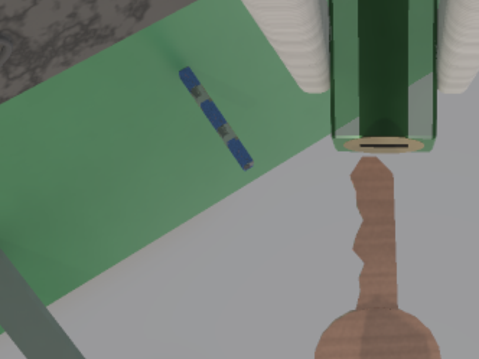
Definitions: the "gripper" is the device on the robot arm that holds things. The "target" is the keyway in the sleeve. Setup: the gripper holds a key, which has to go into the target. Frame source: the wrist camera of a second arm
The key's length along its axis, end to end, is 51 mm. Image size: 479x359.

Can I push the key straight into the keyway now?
No. Tilt the key's rear end 4 degrees toward the viewer, pivoting on its tip. Twist it 4 degrees anticlockwise, as seen from its rear end. Move the key 2.8 mm to the right. Then guide it straight in.
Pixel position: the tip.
(368, 157)
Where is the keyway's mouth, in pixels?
(384, 145)
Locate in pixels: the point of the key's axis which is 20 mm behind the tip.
(373, 272)
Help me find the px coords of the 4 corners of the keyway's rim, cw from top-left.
(359, 143), (408, 143), (408, 147), (360, 147)
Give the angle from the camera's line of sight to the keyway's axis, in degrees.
79
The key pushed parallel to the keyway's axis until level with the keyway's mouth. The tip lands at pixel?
(368, 145)
